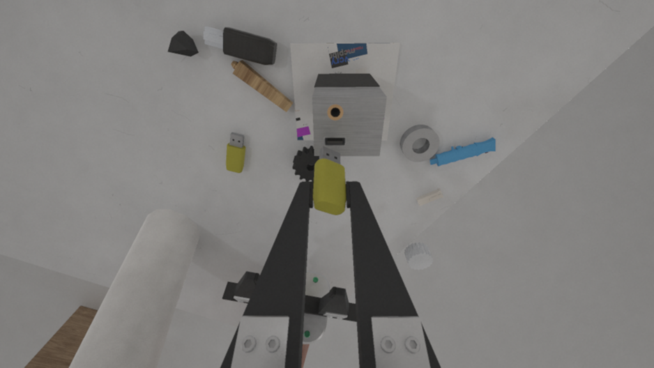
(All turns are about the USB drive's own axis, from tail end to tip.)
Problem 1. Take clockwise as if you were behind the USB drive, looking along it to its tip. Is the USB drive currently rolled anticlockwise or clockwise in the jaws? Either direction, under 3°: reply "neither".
clockwise
